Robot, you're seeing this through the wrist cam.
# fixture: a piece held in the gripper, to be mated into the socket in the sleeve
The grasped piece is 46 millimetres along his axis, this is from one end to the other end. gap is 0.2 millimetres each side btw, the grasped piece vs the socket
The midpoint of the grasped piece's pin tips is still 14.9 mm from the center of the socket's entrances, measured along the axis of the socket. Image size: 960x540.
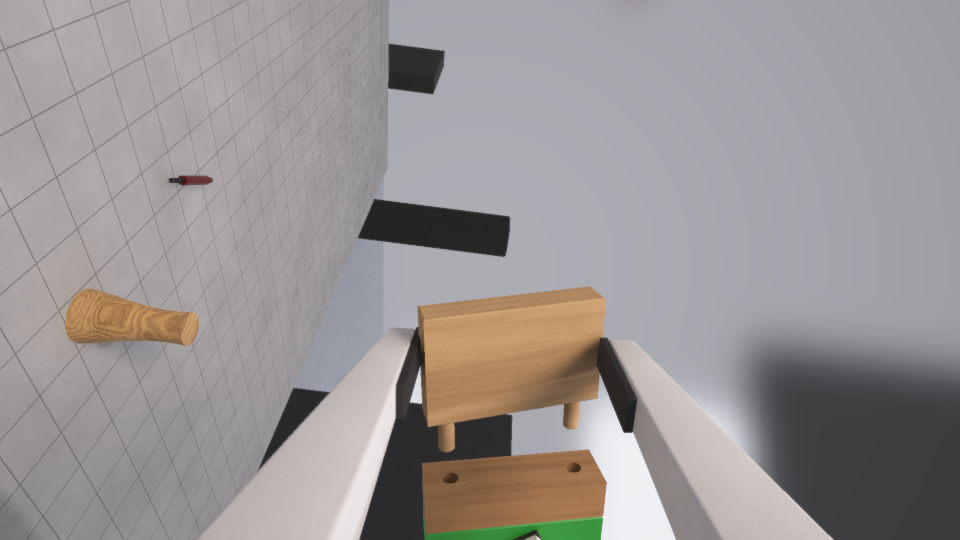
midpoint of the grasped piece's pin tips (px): (510, 436)
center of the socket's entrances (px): (512, 472)
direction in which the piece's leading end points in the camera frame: [0.00, 0.94, 0.35]
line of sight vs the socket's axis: 52 degrees
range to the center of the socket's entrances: 19.2 cm
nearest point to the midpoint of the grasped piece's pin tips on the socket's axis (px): (514, 433)
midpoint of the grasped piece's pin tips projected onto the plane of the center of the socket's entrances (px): (508, 476)

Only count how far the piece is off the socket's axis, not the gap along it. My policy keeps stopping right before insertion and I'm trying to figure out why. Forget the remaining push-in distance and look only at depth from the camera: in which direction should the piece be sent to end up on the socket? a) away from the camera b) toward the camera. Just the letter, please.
a

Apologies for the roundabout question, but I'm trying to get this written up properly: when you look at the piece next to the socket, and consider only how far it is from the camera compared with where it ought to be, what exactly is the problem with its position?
It's too close to the camera

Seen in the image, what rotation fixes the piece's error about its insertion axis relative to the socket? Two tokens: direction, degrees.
clockwise 7

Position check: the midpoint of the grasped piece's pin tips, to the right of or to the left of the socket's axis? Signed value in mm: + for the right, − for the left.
-1.2

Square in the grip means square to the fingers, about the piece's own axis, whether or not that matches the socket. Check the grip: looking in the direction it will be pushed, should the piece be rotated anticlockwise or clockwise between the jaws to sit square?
It should be rotated clockwise between the jaws.

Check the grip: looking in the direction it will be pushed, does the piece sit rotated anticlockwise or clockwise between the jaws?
It sits rotated anticlockwise between the jaws.

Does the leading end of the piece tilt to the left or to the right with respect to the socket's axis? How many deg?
right, 1 degree

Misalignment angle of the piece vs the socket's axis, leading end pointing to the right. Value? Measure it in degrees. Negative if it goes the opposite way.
1

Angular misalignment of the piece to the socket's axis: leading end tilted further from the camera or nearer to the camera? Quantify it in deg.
further, 3 degrees

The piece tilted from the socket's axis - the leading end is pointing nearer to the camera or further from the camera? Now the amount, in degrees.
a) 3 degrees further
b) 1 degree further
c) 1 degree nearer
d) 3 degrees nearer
a
